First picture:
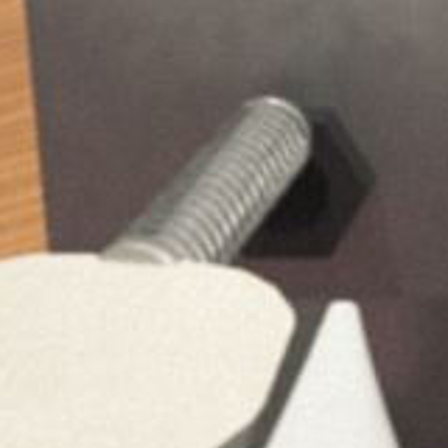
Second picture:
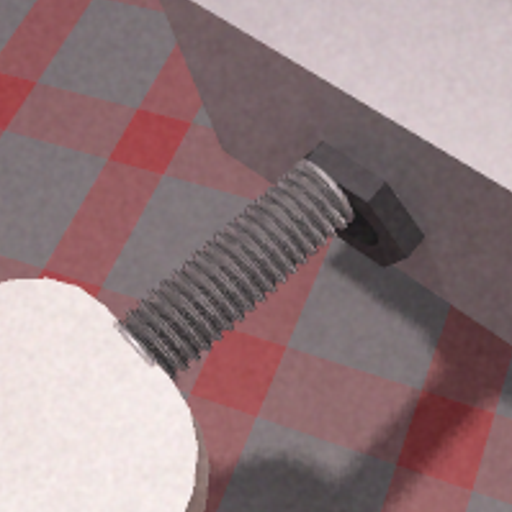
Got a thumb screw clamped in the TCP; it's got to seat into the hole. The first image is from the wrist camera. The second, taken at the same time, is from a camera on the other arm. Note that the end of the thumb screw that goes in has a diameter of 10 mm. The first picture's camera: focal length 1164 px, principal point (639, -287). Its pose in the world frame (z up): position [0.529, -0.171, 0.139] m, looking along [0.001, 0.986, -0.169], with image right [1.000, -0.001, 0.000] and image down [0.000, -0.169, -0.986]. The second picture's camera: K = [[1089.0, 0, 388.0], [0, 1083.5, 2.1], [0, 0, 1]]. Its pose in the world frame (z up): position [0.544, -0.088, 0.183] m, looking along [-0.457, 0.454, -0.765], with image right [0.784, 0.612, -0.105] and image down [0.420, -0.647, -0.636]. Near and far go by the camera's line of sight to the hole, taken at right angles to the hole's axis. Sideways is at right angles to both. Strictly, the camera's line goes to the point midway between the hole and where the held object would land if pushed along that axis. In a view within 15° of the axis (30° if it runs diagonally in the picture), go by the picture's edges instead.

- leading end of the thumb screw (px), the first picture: (272, 136)
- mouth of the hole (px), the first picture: (283, 192)
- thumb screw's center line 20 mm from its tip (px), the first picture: (184, 239)
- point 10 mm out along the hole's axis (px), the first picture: (255, 245)
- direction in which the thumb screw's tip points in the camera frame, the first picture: [0.12, -0.14, 0.98]
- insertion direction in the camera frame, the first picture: [0.00, -0.17, 0.99]
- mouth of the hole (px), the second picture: (345, 216)
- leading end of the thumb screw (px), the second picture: (327, 189)
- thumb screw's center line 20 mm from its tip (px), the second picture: (198, 303)
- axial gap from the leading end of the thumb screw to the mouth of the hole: 1 mm
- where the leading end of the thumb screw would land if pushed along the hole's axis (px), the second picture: (332, 183)
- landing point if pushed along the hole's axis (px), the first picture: (274, 131)

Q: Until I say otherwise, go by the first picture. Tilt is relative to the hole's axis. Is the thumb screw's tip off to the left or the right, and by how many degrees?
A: The right, 6°

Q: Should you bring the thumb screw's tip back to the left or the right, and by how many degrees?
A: The left, 6°

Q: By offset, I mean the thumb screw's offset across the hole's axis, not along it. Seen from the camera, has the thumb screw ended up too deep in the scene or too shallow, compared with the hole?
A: Too shallow

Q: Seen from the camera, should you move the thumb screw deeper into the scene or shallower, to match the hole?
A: Deeper
